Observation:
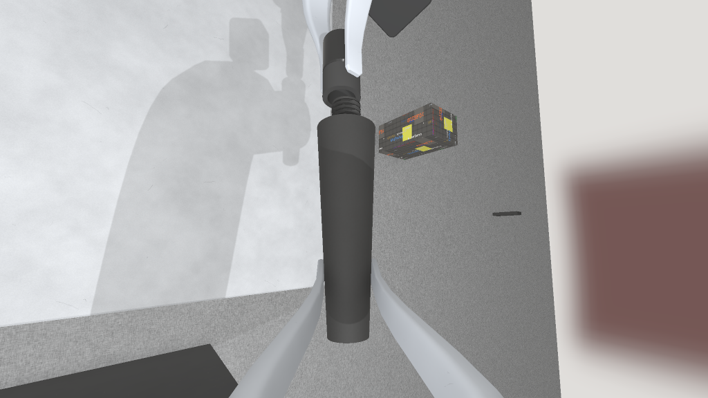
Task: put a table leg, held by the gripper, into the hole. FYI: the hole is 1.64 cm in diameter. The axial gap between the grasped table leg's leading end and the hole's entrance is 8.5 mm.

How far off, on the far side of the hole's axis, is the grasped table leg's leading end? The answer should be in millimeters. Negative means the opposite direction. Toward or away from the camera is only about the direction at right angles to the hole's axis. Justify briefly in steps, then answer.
Tip at (346, 103), hole at (341, 98)
Gap along the axis ≈ 8.5 mm
Pushed straight in, it lands at (345, 90)
Its miss has a component of 8.5 px towards the camera
Scale that way ≈ 1.16 px/mm
Offset = 8.5 / 1.16 = 7.3 mm
So: -7.3
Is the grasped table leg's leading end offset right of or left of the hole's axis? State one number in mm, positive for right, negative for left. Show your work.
Tip at (346, 103), hole at (341, 98)
Gap along the axis ≈ 8.5 mm
Pushed straight in, it lands at (345, 90)
Its miss has a component of 4.4 px right
Scale that way ≈ 1.77 px/mm
Offset = 4.4 / 1.77 = 2.5 mm
So: 2.5
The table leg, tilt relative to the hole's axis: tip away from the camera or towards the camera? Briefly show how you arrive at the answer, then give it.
Tip at (346, 103)
50 mm back along its center line: (346, 192)
If it were straight, that would be at (347, 191)
The difference has a component of 2.0 px away from the camera
At about 0.61 px/mm, that's 2.0 / 0.61 = 3.3 mm
Its tail end leans asin(3.3 / 50) = 4° that way, so its tip points towards the camera
So: towards
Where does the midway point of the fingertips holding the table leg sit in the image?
(346, 266)
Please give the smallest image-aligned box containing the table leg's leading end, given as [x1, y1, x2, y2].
[332, 95, 359, 110]
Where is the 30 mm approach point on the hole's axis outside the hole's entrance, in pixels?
(342, 145)
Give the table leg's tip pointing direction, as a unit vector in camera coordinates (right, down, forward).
[-0.02, -0.98, 0.19]
